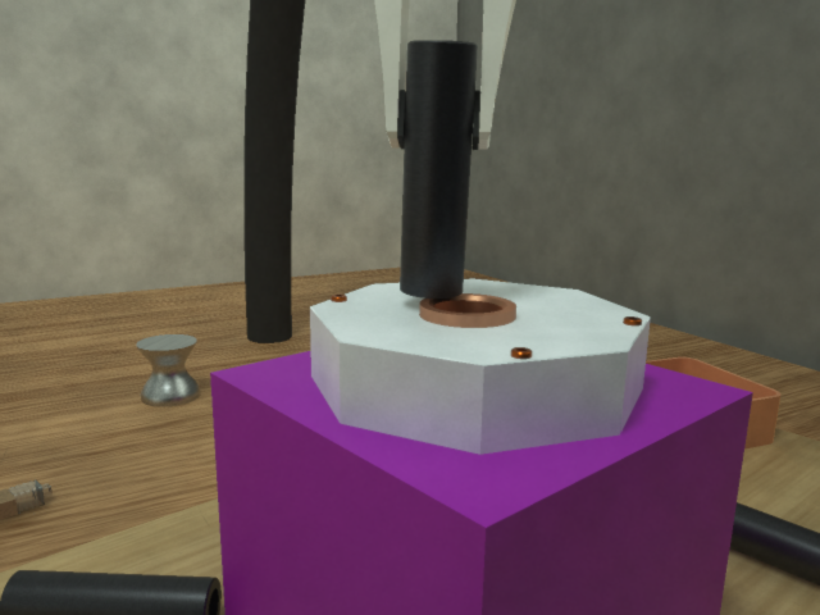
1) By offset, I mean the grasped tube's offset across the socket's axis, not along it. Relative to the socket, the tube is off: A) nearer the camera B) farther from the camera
B

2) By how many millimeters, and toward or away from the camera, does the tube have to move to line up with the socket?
12.9 mm toward the camera.

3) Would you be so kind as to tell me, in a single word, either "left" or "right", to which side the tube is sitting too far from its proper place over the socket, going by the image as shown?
left

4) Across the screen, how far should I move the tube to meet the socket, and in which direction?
12.9 mm to the right

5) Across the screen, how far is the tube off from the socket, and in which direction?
12.9 mm to the left

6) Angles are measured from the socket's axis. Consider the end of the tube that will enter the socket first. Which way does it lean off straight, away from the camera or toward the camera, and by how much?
Away from the camera, 3°

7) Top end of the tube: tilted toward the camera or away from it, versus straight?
Toward
